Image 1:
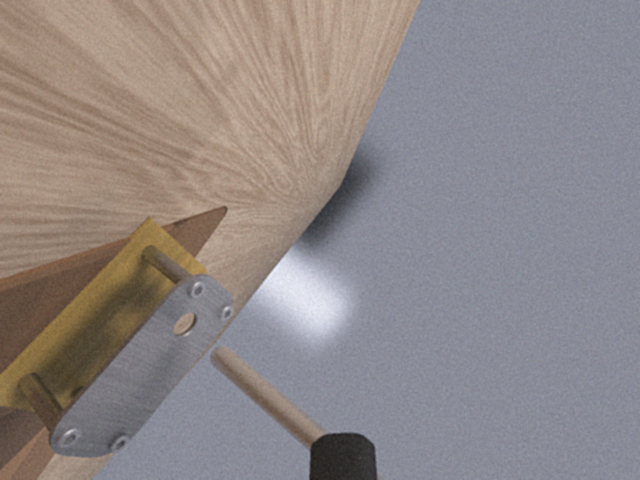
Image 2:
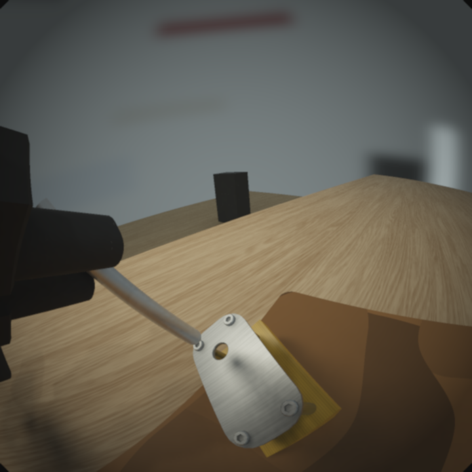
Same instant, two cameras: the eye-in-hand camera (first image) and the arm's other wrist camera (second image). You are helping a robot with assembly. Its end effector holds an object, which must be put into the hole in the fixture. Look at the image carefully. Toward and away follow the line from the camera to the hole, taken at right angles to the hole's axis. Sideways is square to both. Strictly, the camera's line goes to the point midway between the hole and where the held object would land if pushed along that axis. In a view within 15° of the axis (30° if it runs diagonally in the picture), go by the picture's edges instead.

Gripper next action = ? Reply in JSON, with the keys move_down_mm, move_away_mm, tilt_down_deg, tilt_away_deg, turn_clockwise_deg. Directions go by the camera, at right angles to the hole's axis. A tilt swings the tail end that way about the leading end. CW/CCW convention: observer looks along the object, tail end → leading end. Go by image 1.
{"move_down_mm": -0.2, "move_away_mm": 0.2, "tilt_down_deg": 0, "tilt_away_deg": 0, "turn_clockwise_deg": 0}
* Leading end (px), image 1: [214, 350]
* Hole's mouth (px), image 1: [185, 325]
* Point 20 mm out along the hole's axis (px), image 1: [231, 364]
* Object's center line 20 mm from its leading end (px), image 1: [265, 394]
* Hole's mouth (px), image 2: [220, 351]
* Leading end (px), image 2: [198, 339]
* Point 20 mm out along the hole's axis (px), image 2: [186, 331]
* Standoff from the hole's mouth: 13.3 mm
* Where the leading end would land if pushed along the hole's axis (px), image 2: [219, 351]
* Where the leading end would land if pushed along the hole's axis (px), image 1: [185, 325]
